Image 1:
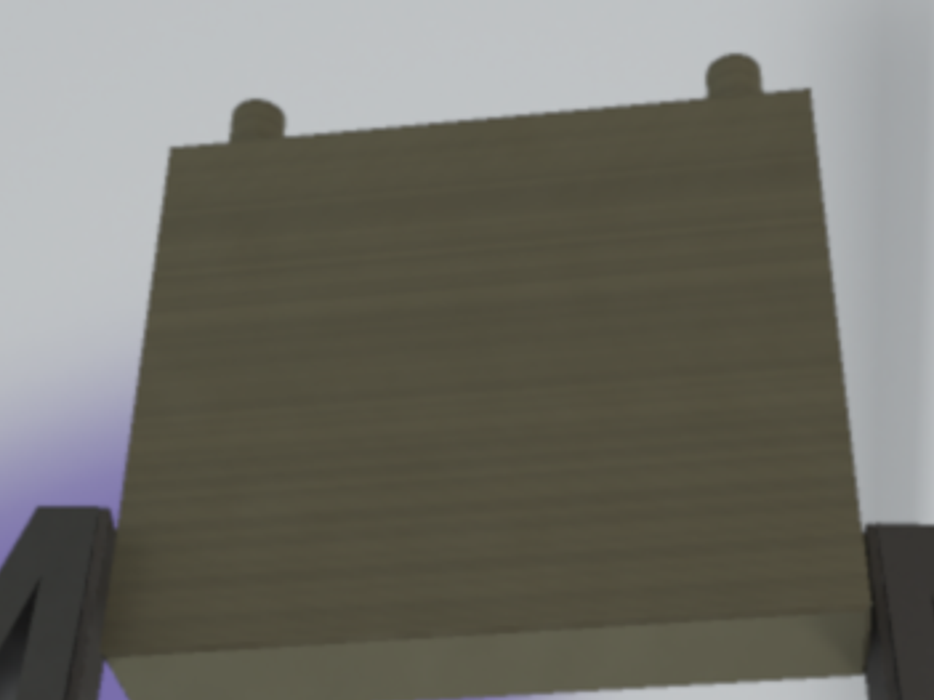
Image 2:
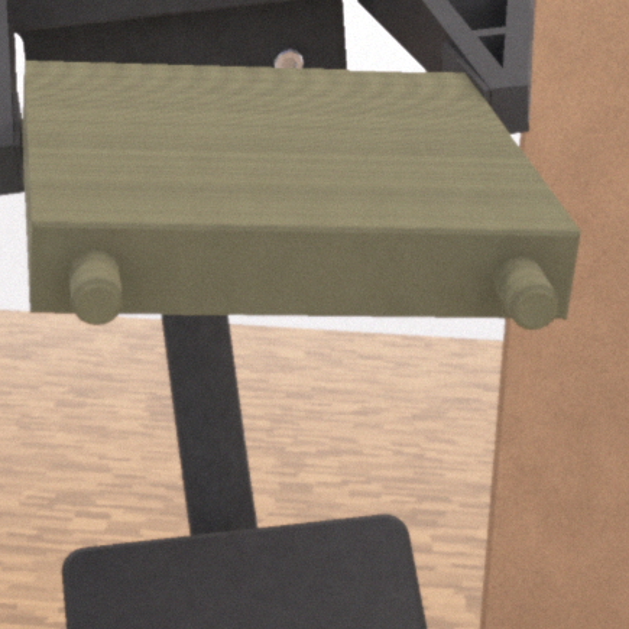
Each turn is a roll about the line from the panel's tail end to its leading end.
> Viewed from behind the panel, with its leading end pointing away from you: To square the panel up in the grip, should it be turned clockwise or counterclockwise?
Clockwise

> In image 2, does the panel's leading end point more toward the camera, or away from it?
Toward

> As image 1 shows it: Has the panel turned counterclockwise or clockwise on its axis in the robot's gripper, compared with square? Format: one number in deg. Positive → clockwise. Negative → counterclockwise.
-8

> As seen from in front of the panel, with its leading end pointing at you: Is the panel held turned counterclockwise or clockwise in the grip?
Clockwise
